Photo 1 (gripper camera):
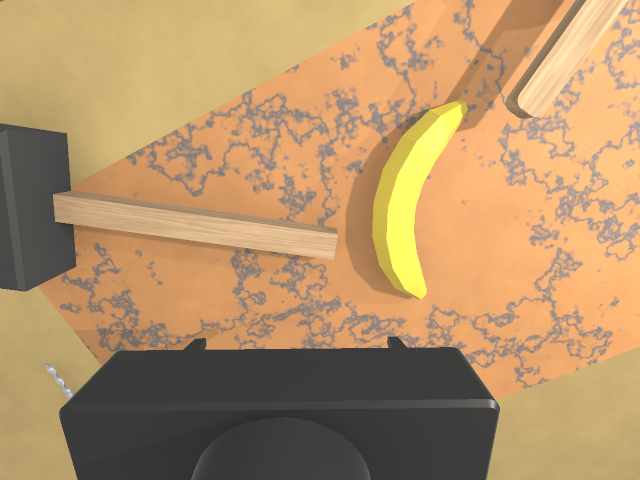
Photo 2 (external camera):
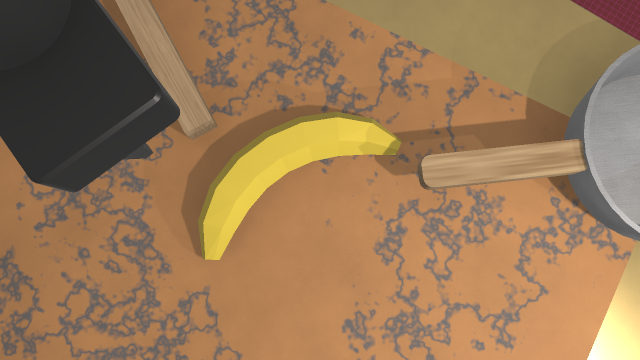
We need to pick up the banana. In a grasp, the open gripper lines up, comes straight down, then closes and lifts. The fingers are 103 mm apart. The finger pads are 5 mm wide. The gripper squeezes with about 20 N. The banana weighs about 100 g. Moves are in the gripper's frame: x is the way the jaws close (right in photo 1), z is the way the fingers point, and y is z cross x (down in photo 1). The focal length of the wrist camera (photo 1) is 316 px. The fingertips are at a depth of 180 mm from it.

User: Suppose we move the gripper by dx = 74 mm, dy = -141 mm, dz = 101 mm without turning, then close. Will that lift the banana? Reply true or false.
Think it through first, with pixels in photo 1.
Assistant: Open fingertips: (330, 98) and (466, 98)
Their height above the table: 11 mm
Way in: clear.
Between the pads: nothing. They close 2 mm to the side of it.
Answer: false

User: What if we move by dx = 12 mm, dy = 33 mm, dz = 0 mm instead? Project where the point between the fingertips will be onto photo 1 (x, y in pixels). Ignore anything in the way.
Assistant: (318, 387)

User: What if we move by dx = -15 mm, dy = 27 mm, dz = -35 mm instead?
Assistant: (264, 431)
